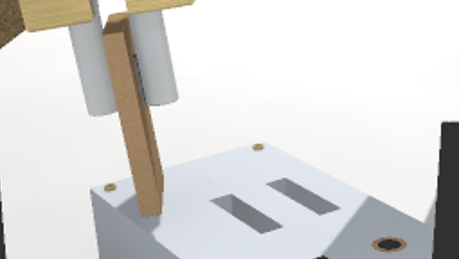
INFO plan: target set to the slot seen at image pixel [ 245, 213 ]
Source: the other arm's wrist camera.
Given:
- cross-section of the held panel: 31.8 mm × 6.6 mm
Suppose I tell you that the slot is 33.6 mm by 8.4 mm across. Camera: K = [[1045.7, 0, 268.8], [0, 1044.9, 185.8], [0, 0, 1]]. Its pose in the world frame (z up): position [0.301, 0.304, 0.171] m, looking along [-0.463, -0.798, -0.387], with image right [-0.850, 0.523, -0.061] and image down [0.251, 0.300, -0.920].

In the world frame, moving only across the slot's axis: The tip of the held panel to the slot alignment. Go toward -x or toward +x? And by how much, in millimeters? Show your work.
Move to the right ≈ 29.4 mm, along [-0.90, 0.44, 0.00]
Move away from the viewer ≈ -15.2 mm, along [-0.44, -0.90, 0.00]
x: 29.4 × -0.9 + -15.2 × -0.44 = -19.8 mm
So: -x, 19.8 mm
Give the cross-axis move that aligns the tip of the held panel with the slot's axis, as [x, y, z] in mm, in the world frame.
[-19.8, 26.5, 0.0]
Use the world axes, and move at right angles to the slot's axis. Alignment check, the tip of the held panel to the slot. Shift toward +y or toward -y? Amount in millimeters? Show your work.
Move to the right ≈ 29.4 mm, along [-0.90, 0.44, 0.00]
Move away from the viewer ≈ -15.2 mm, along [-0.44, -0.90, 0.00]
y: 29.4 × 0.44 + -15.2 × -0.9 = 26.6 mm
So: +y, 26.6 mm
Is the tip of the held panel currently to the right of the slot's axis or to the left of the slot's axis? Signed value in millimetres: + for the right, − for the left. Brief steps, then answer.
Tip at (153, 197), slot at (245, 213)
Gap along the axis ≈ 1.9 mm
Pushed straight in, it lands at (154, 203)
Its miss has a component of 90.1 px to the left
Scale that way ≈ 3.07 px/mm
Offset = 90.1 / 3.07 = 29.3 mm
So: -29.3
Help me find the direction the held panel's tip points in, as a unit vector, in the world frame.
[-0.07, 0.07, -1.00]
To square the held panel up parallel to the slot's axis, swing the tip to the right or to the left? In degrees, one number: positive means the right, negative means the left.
-5
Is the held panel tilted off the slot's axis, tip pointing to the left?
no
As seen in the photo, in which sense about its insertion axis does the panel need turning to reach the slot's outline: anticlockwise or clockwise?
anticlockwise
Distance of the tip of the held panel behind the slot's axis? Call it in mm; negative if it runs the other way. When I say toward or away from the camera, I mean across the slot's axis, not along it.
15.2
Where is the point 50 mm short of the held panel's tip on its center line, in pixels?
(122, 52)
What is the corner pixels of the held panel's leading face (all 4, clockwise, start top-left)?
(145, 182), (164, 179), (162, 214), (141, 217)
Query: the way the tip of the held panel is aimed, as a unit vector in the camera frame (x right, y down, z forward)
[0.16, 0.92, 0.36]
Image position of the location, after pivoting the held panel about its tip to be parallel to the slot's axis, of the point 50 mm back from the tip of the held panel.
(136, 51)
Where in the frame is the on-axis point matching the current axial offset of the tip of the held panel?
(245, 207)
